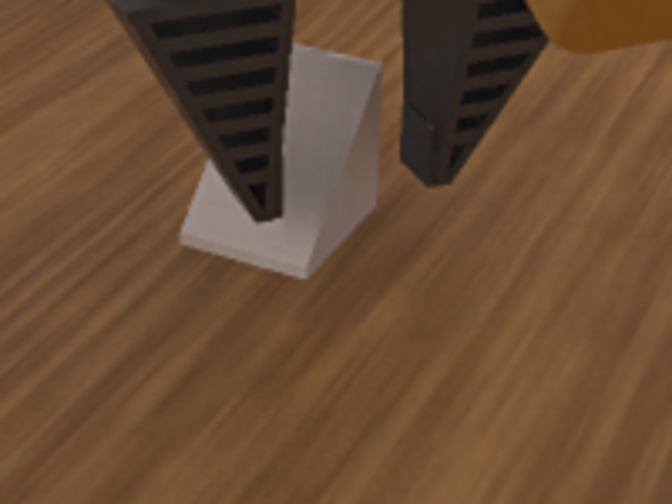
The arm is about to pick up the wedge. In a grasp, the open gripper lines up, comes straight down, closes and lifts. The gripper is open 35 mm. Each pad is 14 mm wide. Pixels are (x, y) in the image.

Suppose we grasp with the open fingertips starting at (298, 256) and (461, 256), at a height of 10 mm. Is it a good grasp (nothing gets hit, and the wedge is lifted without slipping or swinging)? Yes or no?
No
